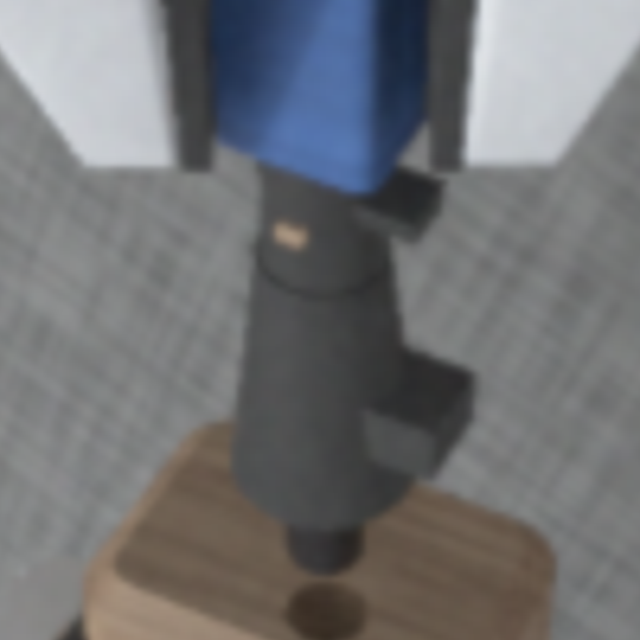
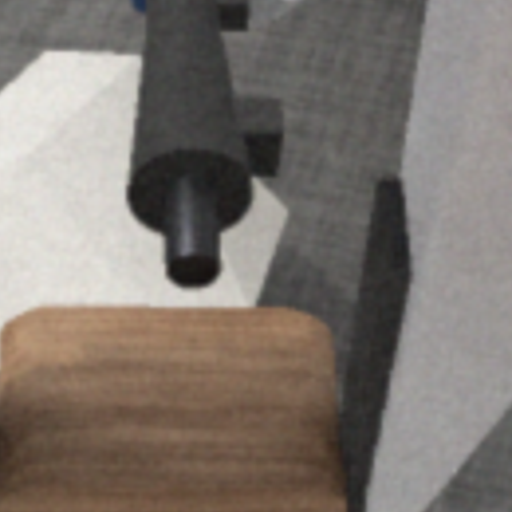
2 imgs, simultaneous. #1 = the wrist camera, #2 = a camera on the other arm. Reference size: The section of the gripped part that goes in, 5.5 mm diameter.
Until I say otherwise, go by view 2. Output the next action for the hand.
It's lined up and straight, so push it straight in.
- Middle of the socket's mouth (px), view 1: (327,612)
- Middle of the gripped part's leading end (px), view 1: (325,547)
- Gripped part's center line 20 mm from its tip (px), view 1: (324,340)
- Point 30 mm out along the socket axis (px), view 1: (324,308)
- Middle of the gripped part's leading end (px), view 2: (193,272)
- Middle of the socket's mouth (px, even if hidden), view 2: (196,335)
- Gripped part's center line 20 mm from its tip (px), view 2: (186,109)
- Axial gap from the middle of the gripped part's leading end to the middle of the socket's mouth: 7.2 mm
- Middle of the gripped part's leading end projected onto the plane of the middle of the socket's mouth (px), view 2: (196,334)
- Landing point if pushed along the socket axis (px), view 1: (326,613)
